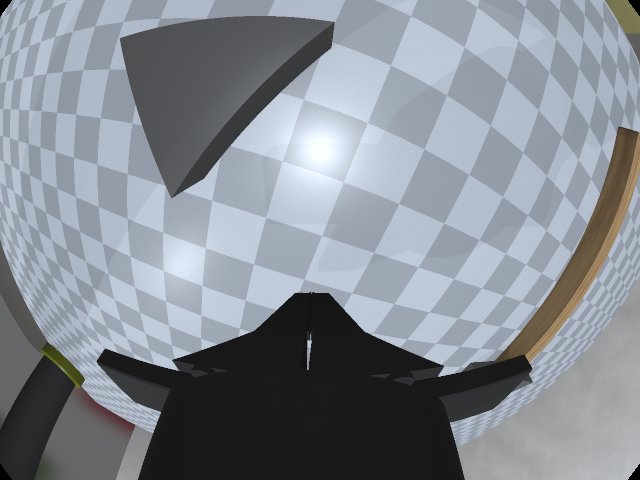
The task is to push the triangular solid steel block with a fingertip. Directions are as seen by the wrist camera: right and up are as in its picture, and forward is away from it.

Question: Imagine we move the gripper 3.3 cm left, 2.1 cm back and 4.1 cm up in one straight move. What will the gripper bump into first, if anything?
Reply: The triangular solid steel block
